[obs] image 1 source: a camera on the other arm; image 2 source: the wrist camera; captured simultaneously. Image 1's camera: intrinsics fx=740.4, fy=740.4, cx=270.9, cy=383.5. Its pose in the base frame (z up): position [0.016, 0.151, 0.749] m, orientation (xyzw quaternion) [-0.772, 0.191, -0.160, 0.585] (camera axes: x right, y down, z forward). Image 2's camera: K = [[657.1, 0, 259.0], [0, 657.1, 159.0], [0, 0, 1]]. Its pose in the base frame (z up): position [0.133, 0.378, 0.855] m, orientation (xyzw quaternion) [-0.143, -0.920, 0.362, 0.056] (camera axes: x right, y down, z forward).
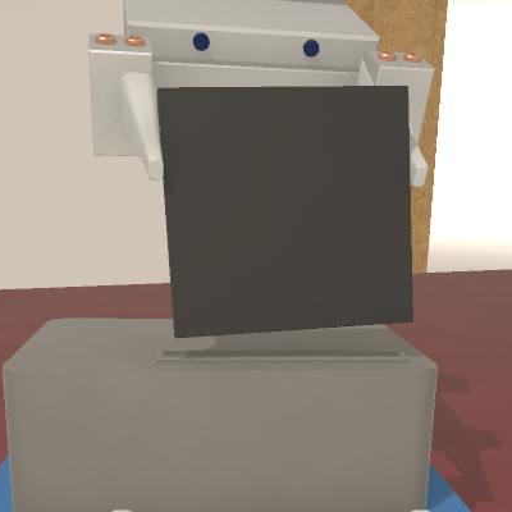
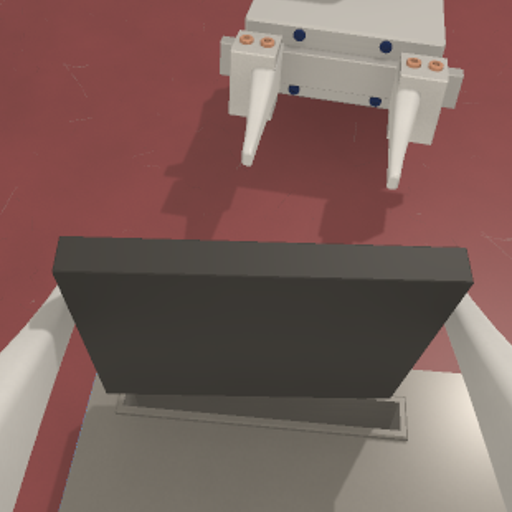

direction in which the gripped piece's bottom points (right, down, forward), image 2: [-0.05, 0.59, 0.81]
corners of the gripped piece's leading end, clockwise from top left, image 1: x=174, y=336, x=405, y=320, x=413, y=322, x=175, y=338
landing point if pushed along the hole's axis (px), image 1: x=294, y=355
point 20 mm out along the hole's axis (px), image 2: x=261, y=364
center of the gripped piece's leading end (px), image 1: x=295, y=329
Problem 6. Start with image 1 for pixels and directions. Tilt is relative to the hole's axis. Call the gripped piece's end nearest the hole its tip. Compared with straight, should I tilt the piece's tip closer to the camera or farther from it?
Farther from the camera.
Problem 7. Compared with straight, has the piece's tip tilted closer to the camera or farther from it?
Closer to the camera.
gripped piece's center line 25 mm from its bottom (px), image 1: x=291, y=232
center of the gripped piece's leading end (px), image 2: x=249, y=382
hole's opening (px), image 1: x=283, y=353
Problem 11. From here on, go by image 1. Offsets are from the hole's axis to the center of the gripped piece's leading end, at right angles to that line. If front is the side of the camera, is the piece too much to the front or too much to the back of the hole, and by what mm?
Too much to the front, 1.2 mm.
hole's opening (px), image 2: x=261, y=403
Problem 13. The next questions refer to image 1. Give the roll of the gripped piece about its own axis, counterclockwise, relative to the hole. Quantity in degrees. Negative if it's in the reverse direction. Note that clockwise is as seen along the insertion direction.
5
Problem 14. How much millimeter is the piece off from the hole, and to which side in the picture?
3.0 mm to the right
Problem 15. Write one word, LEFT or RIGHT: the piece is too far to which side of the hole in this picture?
RIGHT
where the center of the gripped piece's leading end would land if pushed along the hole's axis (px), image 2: x=249, y=395
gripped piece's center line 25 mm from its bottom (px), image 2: x=254, y=342
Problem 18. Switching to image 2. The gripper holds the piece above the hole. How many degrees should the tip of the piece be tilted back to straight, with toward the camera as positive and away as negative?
+7°
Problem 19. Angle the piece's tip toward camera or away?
toward
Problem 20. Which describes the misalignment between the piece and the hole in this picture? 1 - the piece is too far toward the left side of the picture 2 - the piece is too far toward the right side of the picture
1
